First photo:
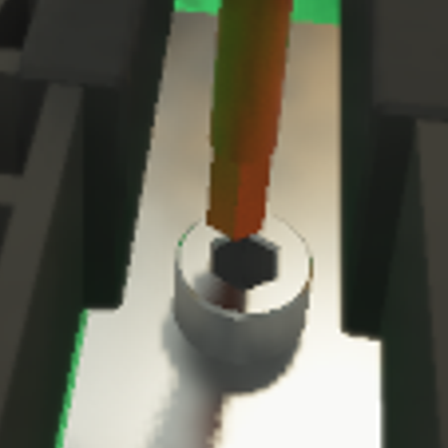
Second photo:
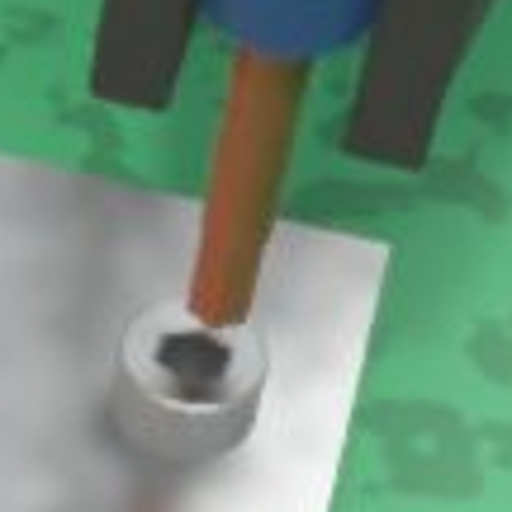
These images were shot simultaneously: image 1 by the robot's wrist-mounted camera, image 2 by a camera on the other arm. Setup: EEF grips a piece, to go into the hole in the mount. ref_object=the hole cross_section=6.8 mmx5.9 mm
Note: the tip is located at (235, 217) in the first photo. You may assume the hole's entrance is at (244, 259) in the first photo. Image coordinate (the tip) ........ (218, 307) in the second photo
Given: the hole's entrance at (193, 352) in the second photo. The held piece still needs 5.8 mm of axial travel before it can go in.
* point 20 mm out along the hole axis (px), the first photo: (258, 103)
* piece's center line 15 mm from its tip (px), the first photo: (247, 97)
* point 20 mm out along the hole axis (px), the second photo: (231, 188)
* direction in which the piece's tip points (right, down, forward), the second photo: [-0.04, 0.61, 0.79]
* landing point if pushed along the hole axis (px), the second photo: (207, 353)
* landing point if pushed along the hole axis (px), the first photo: (232, 260)

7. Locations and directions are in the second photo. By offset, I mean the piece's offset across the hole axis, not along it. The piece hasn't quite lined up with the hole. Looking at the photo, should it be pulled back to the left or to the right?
It should be pulled back to the left.

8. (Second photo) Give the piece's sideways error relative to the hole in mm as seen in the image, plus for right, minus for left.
+1.2 mm

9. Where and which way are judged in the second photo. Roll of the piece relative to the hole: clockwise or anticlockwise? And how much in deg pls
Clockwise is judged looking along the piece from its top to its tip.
0.0°

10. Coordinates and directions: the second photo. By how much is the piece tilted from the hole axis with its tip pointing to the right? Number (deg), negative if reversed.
0.5

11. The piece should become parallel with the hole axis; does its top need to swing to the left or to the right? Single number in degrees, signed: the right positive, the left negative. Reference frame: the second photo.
0.5
